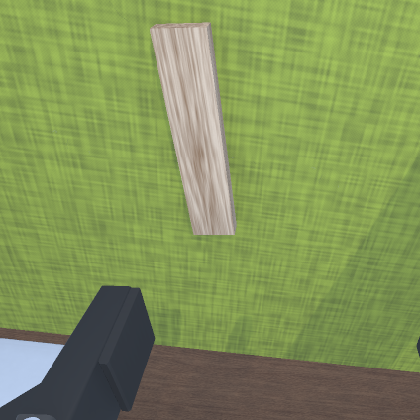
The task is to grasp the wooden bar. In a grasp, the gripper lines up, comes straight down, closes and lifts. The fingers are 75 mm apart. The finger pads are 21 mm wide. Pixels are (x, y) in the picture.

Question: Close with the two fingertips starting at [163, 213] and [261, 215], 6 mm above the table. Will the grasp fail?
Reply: No
